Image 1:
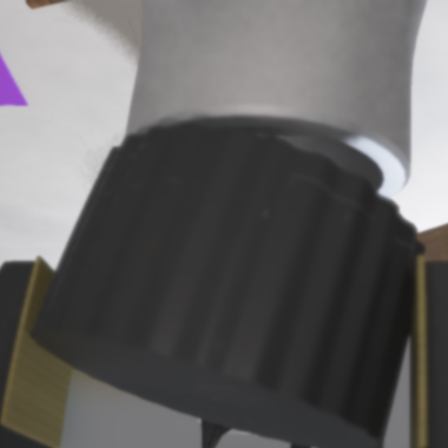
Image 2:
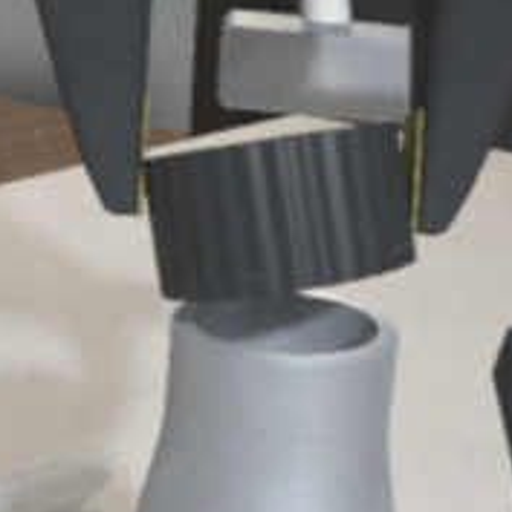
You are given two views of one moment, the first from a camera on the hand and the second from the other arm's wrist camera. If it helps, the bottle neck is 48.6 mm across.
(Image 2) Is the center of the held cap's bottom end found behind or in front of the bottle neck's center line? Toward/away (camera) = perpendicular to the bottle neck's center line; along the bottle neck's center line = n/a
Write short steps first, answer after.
Image 2: leading end at (289, 276), bottle neck at (285, 321)
Image 1: leading end at (260, 228), bottle neck at (265, 177)
Let g be the gap along the axis, d the offset away from image 2's camera, and s the offset to the right in image 2
s ≈ -0.1 mm
In image 2 it looks 9.4 mm out along the axis: 0.94 g + 0.33 d = 9.4
In image 1 it looks 8.3 mm out along the axis: 0.93 g - 0.36 d - 0.03 s = 8.3
Solving: g = 9.5 mm, d = 1.5 mm
So: Behind
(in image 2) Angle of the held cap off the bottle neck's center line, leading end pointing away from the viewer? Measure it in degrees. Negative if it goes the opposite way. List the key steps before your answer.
If it were straight, the held cap would be seen about 73° from end-on
It's seen about 83° from end-on
Its rear end leans 83 - 73 = 10° away from the viewer, so its leading end points toward the viewer
So: -10
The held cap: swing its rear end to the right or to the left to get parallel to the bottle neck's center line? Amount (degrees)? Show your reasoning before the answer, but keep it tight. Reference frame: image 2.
Leading end at (289, 276)
20 mm back along its center line: (274, 183)
If it were straight, that would be at (296, 184)
The difference has a component of 21.8 px to the left
At about 4.81 px/mm, that's 21.8 / 4.81 = 4.5 mm
Its rear end leans asin(4.5 / 20) = 13° that way, so its leading end points to the right
So: Right, 13°
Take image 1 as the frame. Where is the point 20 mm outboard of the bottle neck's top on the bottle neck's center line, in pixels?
(256, 294)
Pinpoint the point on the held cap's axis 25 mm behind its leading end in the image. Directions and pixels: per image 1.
(211, 374)
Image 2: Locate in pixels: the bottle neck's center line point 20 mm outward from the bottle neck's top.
(293, 230)
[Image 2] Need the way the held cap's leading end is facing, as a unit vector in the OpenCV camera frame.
[0.16, 0.99, 0.05]
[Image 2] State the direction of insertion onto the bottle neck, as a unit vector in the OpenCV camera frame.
[-0.04, 0.96, 0.26]
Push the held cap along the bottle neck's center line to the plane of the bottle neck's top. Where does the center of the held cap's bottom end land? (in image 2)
(285, 318)
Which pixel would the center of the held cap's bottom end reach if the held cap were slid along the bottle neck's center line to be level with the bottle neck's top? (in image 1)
(264, 174)
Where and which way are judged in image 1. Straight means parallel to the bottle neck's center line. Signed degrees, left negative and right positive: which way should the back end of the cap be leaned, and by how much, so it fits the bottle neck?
+14°
